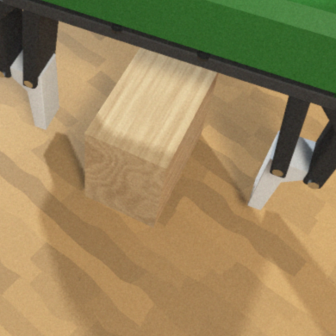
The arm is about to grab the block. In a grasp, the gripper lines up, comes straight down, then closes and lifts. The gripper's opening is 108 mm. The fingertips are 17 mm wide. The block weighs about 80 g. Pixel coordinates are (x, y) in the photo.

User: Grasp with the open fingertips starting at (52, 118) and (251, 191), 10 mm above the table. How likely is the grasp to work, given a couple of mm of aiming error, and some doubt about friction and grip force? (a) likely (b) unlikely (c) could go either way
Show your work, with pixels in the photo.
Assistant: Way in: clear.
The fingers overlap it by 45 mm from their tips.
Width at the pads: 39 mm
Once gripped, the pads press on it head-on.
Weight: about 80 g
Center of mass: (149, 133), 1 mm horizontally from the middle of where it's gripped
The pads can hold that.
Answer: a
